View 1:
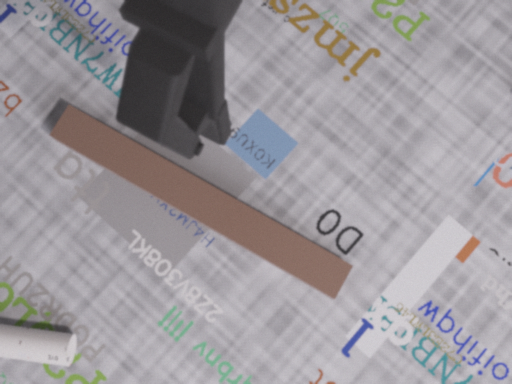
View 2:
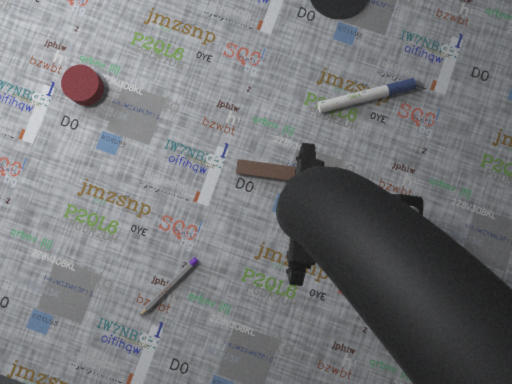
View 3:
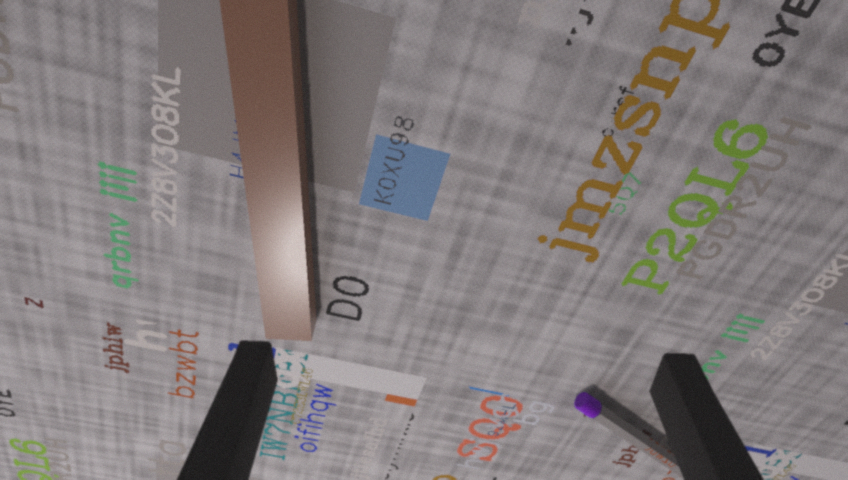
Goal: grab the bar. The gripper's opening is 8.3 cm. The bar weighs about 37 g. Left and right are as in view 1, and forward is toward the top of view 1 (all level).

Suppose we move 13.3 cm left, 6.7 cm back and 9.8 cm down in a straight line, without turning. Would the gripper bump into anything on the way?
Yes
